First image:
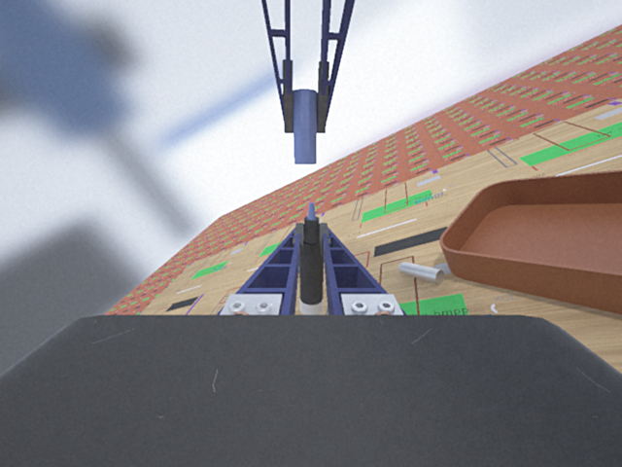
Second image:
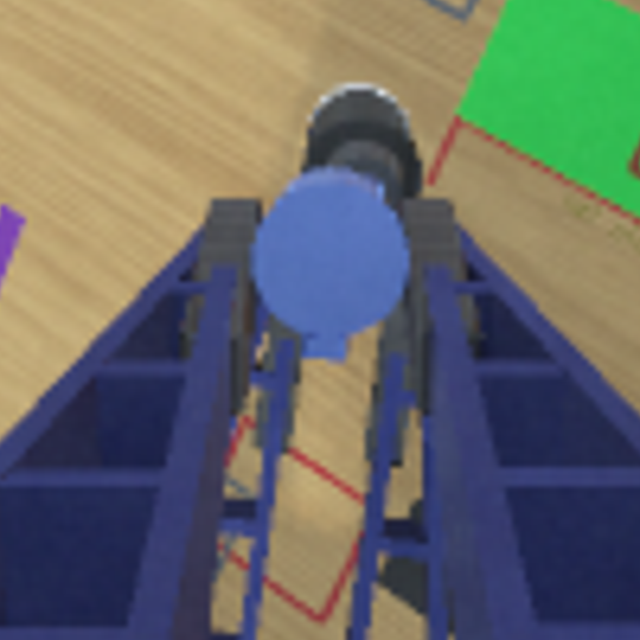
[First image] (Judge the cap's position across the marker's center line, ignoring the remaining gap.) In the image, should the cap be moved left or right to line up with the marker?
Right

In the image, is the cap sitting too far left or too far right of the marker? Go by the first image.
Left

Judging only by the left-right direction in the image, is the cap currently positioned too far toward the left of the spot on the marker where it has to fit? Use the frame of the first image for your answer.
Yes

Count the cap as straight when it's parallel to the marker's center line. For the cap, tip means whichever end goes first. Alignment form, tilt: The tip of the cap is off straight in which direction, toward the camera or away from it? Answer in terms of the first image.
The tip is off straight by 6° toward the camera.

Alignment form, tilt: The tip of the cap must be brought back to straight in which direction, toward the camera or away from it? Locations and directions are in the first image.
The tip must be brought back 6° away from the camera.
